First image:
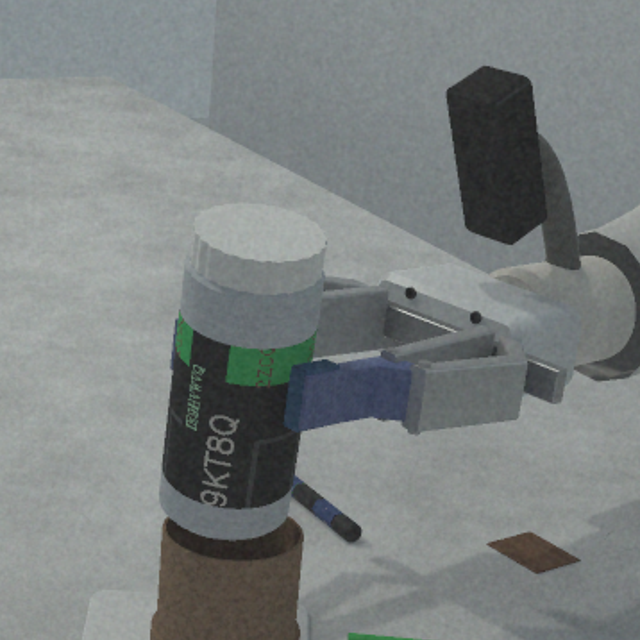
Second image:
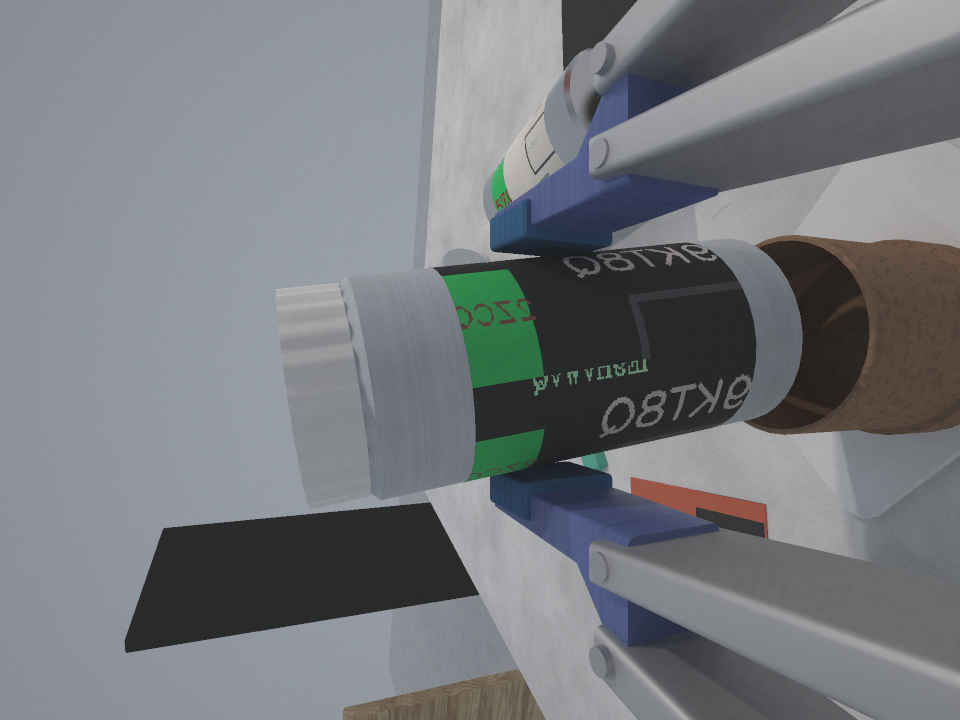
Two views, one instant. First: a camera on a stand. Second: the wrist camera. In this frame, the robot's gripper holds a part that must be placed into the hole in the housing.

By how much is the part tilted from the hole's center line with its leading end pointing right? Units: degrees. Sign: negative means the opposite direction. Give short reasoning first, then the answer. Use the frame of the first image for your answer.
Leading end at x=223, y=505
50 mm back along its center line: x=239, y=388
If it were straight, that would be at x=232, y=378
The difference has a component of 7.1 px right
At about 2.81 px/mm, that's 7.1 / 2.81 = 2.5 mm
Its tail end leans asin(2.5 / 50) = 3° that way, so its leading end points left
=> -3
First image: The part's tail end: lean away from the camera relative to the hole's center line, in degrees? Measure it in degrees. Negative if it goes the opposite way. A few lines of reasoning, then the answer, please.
Leading end at x=223, y=505
50 mm back along its center line: x=239, y=388
If it were straight, that would be at x=232, y=378
The difference has a component of 7.7 px toward the camera
At about 1.01 px/mm, that's 7.7 / 1.01 = 7.6 mm
Its tail end leans asin(7.6 / 50) = 9° that way, so its leading end points away from the camera
=> -9
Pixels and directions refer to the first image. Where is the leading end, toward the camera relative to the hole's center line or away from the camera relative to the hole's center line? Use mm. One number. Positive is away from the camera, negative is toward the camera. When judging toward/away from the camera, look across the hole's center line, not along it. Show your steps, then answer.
The first image: leading end at x=223, y=505, hole at x=233, y=529
The second image: leading end at x=730, y=329, hole at x=773, y=335
Let g be the gap along the axis, d the offset away from the first image's camera, and s the offset to the right in the first image
s ≈ -4.3 mm
In the first image it looks 8.6 mm out along the axis: 0.9 g + 0.43 d = 8.6
In the second image it looks 10.2 mm out along the axis: 0.65 g - 0.49 d - 0.57 s = 10.2
Solving: g = 10.5 mm, d = -1.9 mm
=> -1.9
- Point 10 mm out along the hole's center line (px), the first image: x=235, y=505
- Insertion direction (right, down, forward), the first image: [-0.08, 0.93, 0.35]
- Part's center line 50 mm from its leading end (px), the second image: x=561, y=356
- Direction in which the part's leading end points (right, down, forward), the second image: [0.95, -0.15, 0.28]
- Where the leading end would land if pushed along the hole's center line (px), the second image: x=760, y=330
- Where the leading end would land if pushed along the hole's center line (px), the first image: x=221, y=531
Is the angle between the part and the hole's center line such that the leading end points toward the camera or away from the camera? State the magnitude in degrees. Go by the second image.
Toward, 4°
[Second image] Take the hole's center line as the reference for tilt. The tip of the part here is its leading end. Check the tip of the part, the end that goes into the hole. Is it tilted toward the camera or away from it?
Toward the camera
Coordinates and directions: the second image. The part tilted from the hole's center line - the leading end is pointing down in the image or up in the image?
Up
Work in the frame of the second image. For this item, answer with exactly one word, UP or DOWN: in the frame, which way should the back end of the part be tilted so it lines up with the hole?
UP
